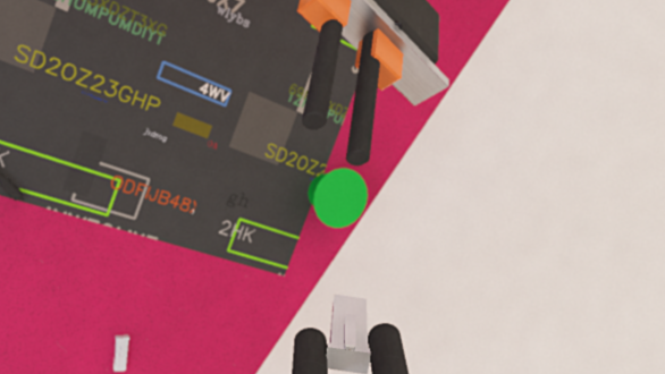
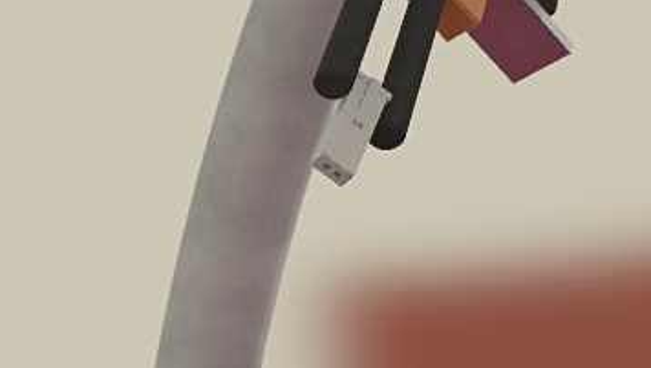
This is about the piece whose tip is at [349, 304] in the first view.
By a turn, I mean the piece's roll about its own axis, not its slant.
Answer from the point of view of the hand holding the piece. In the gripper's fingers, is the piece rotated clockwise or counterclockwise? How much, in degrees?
Clockwise, 12°
